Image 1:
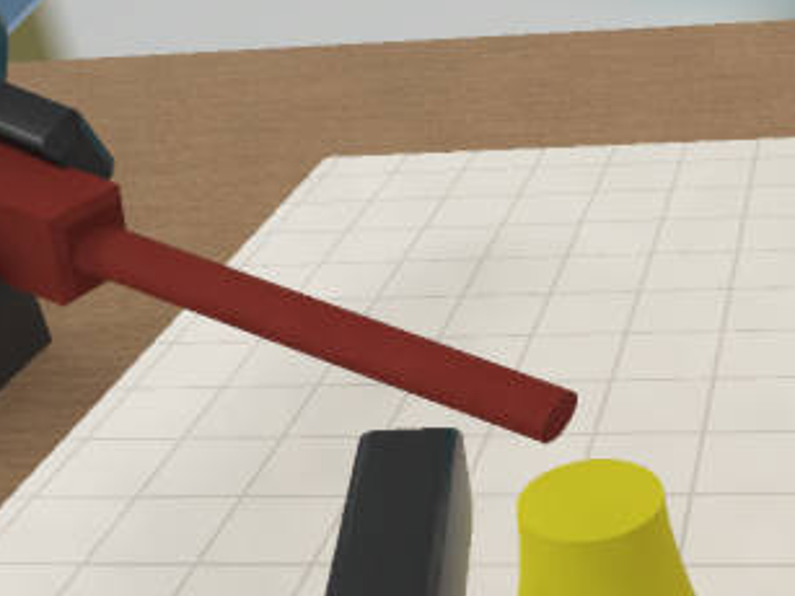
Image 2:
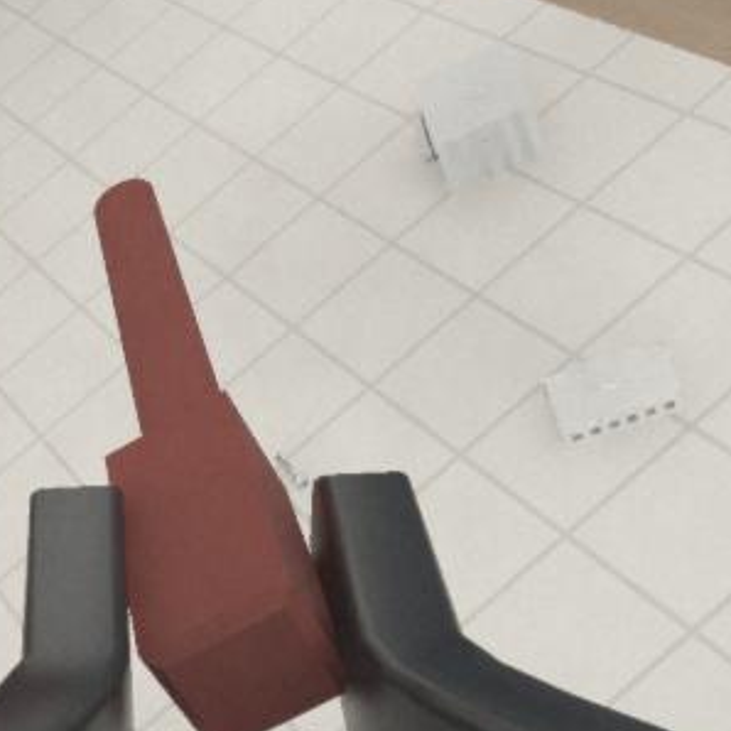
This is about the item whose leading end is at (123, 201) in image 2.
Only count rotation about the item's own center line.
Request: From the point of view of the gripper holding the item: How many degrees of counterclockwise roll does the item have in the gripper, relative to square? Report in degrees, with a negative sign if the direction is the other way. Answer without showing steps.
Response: 28
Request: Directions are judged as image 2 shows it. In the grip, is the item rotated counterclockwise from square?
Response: Yes
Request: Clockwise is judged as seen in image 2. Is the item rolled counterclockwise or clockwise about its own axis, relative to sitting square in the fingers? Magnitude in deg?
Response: 28° counterclockwise
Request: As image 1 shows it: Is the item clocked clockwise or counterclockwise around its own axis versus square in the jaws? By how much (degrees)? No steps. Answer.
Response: 28° clockwise
